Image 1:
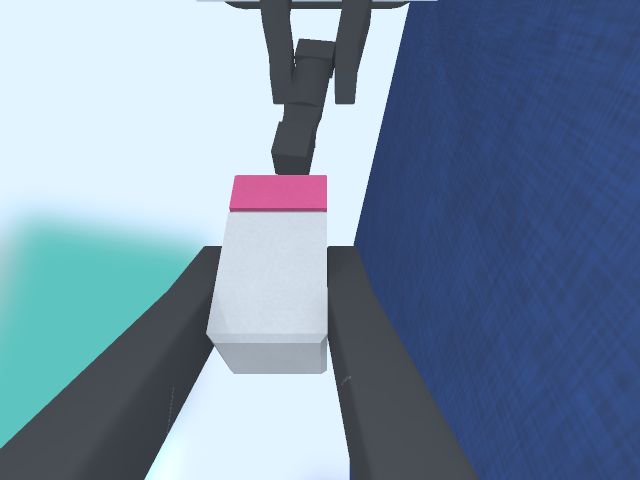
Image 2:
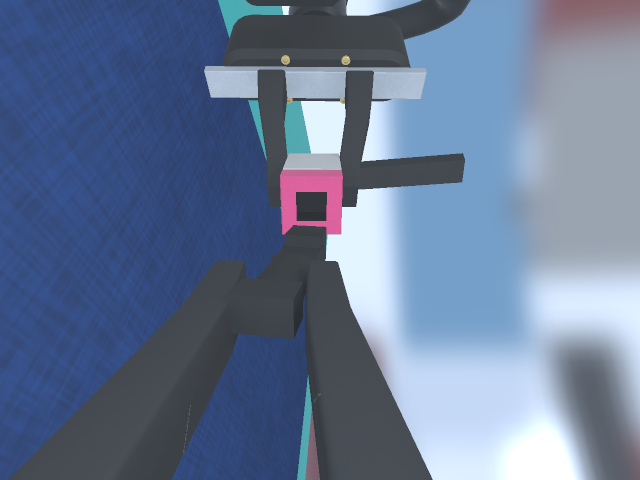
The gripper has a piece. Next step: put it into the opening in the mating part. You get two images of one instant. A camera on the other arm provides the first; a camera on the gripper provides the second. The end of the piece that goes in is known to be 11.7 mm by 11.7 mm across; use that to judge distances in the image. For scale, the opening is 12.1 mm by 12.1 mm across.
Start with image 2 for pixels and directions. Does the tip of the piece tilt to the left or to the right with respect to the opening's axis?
right
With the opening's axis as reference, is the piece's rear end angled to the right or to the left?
left
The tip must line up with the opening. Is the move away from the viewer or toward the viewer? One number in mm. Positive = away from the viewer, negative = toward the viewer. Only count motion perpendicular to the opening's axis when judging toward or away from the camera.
-5.7
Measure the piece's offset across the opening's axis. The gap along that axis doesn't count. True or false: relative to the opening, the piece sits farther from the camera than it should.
True
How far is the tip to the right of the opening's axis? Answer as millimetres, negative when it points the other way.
0.5
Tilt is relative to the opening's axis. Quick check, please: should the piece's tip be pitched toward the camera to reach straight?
Yes
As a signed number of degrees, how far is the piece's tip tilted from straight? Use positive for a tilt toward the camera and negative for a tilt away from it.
-7°
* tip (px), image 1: (290, 166)
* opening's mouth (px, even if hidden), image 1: (284, 204)
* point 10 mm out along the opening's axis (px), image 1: (286, 178)
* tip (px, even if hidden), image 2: (310, 241)
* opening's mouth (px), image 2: (311, 206)
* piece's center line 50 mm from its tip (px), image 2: (271, 300)
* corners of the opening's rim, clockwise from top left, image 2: (295, 191), (326, 192), (326, 221), (296, 220)
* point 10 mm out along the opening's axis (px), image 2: (310, 215)
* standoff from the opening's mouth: 21.3 mm
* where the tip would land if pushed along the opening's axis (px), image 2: (311, 220)
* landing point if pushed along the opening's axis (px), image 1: (286, 216)
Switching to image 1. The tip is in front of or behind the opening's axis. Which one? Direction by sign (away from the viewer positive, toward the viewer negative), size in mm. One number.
5.6
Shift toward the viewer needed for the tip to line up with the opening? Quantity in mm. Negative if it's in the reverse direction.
5.6
